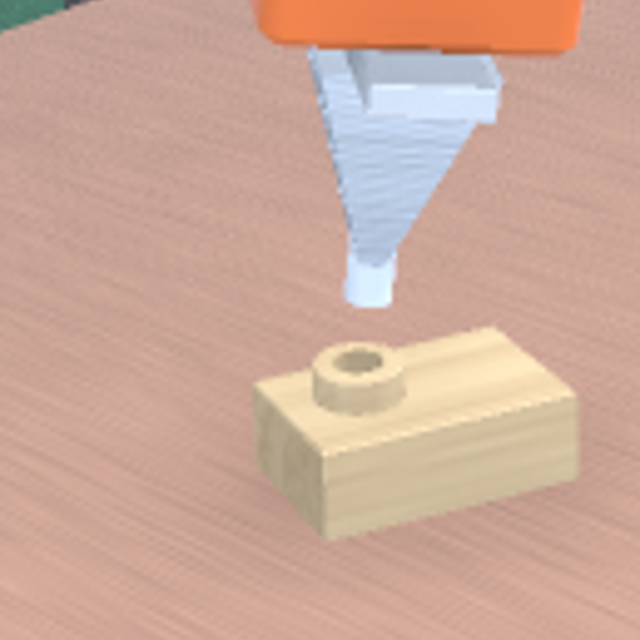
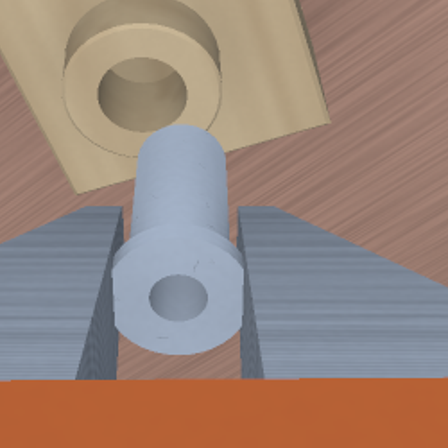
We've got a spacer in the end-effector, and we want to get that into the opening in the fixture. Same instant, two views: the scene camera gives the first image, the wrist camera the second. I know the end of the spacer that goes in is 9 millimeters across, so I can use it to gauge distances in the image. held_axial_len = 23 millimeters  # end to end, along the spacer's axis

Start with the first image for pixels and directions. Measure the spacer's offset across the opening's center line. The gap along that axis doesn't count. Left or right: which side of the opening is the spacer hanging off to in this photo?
right
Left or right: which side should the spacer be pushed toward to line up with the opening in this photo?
left
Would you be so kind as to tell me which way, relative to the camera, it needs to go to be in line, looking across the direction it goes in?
Away from the camera
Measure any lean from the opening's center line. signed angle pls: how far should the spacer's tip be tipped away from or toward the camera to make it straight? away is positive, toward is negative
+3°
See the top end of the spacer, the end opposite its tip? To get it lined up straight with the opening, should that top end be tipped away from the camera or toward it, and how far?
Toward the camera, 3 degrees.
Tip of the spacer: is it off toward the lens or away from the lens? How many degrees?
Toward the lens, 3°
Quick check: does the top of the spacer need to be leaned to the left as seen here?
Yes.
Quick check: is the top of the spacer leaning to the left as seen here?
No.
